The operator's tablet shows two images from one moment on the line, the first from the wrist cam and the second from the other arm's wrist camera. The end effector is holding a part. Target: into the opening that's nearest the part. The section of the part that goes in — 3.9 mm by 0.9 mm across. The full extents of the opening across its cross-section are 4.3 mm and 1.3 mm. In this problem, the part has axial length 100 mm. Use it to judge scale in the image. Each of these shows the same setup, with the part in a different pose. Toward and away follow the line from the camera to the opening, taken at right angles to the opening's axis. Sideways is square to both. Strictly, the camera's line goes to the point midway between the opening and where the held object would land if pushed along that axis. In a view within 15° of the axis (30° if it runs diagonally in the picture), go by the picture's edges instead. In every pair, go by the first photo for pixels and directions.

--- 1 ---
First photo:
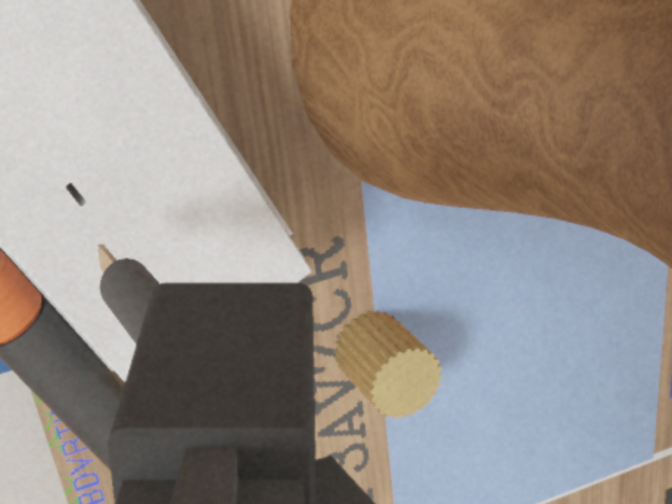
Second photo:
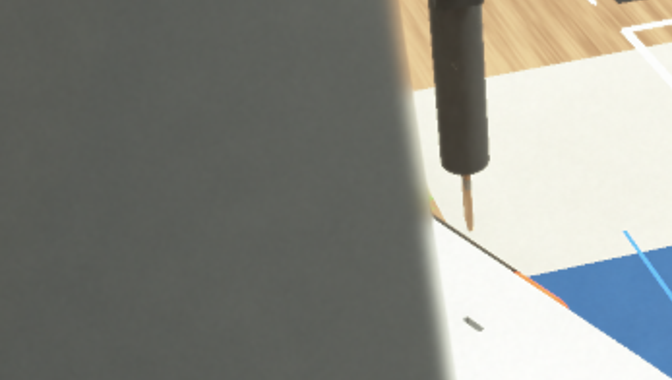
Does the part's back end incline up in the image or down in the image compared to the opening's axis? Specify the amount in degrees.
2° up
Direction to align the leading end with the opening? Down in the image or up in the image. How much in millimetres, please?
3.4 mm up
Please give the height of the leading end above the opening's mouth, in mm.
16.9

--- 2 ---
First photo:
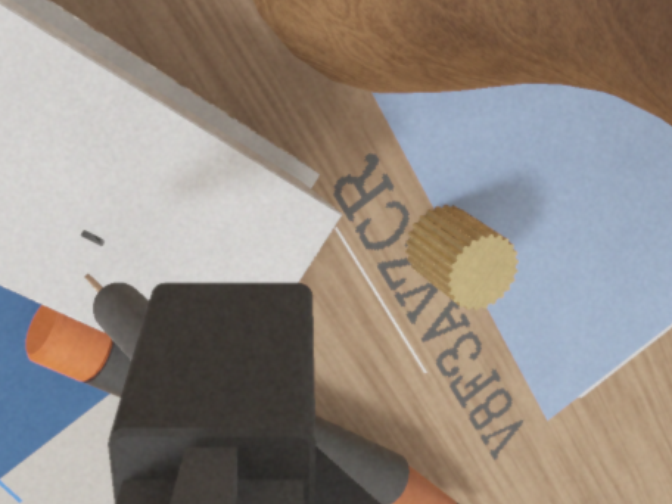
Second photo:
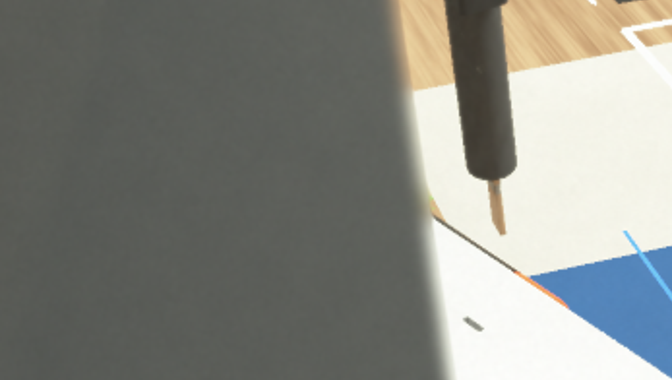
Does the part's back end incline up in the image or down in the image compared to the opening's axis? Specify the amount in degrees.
5° up
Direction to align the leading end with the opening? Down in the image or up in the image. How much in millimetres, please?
1.0 mm down
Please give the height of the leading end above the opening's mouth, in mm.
20.0

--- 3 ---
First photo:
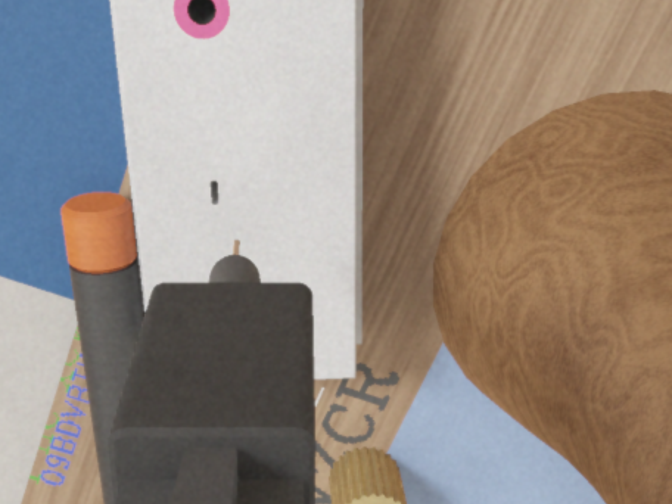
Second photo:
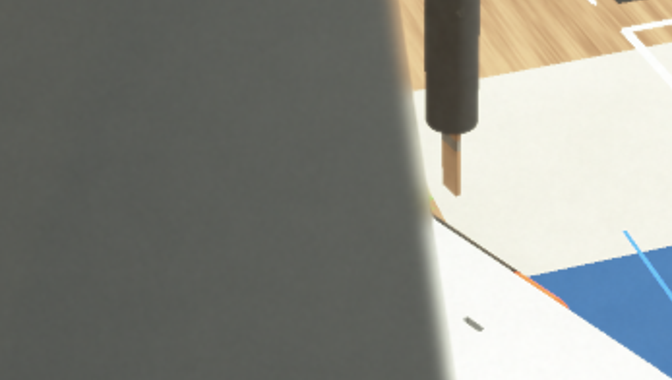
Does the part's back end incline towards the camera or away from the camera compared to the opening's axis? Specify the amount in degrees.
2° towards
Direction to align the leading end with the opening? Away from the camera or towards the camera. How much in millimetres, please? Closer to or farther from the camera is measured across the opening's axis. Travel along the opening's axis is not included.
0.7 mm away
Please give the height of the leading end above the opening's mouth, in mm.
27.5

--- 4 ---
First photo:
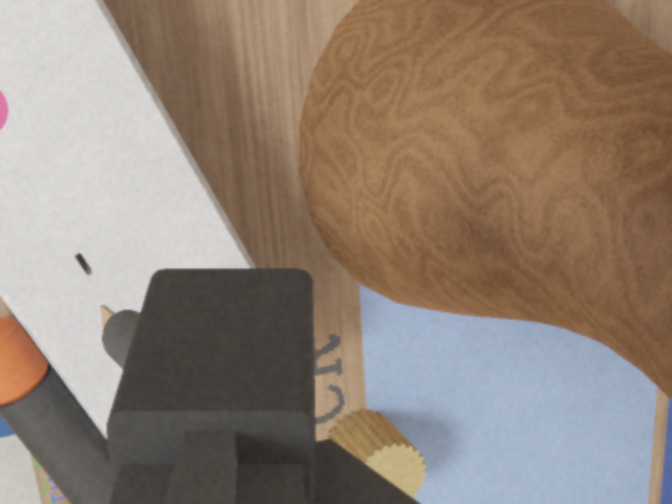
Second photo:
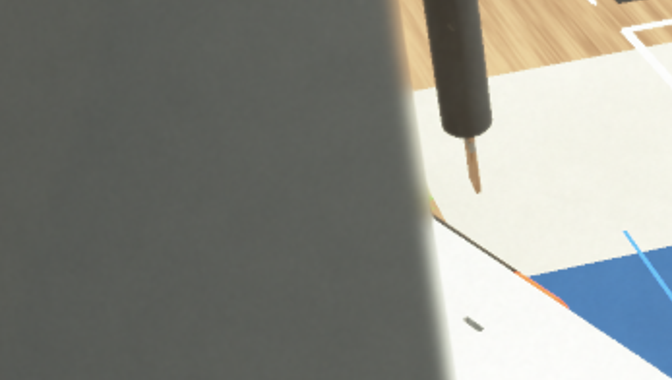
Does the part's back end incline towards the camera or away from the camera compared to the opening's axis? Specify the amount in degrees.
2° towards
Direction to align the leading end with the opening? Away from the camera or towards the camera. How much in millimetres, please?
0.2 mm towards
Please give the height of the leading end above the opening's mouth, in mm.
25.8
